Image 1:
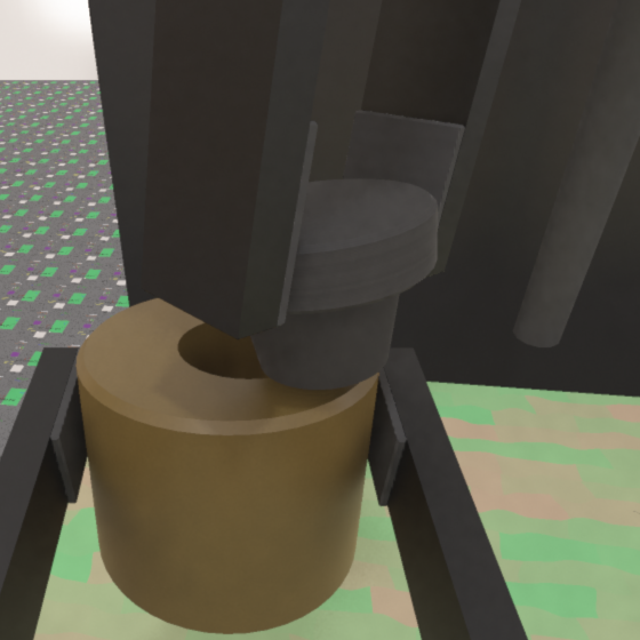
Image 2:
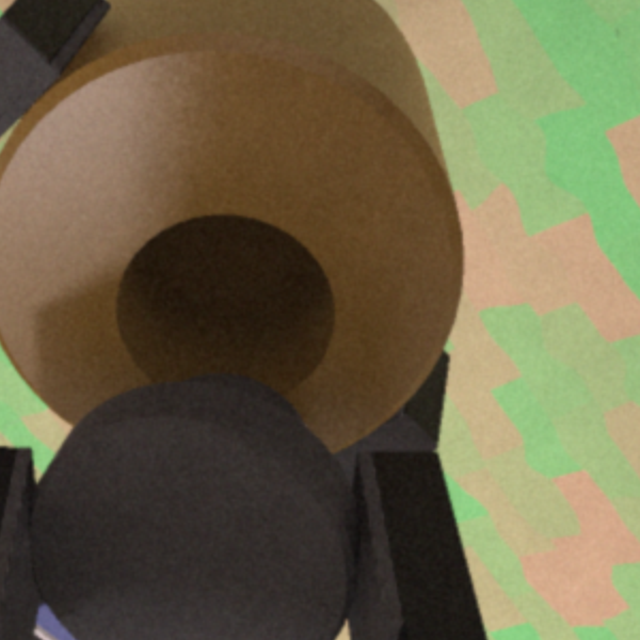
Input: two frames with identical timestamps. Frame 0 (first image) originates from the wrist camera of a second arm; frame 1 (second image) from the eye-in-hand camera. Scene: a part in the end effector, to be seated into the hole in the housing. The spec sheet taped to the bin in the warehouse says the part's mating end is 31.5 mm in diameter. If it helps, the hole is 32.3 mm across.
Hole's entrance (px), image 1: (245, 344)
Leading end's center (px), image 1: (322, 355)
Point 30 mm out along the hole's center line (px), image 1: (248, 219)
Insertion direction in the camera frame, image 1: [0.01, 0.90, 0.43]
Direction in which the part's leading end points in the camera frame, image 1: [0.16, 0.88, 0.44]
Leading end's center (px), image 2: (227, 449)
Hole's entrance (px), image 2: (224, 316)
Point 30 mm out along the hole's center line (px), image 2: (207, 433)
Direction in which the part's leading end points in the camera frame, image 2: [0.24, -0.48, 0.84]
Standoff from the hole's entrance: 4.5 mm
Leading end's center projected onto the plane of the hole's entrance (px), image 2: (229, 433)
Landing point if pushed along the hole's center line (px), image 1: (321, 374)
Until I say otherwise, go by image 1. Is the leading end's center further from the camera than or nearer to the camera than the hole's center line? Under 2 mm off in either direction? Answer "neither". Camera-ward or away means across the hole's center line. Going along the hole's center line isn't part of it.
Nearer
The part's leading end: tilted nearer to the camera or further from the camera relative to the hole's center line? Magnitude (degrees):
2° further
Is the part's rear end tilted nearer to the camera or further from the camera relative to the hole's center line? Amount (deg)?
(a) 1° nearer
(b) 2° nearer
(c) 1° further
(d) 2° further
b
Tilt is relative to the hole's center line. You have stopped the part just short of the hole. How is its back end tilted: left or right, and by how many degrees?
Left, 8°
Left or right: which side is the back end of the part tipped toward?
Left
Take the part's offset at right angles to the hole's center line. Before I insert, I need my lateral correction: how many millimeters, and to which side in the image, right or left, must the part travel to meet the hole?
17.0 mm, left
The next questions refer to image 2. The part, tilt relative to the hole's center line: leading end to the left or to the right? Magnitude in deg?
7° right
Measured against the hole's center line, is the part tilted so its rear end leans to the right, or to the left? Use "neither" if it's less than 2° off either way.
Left
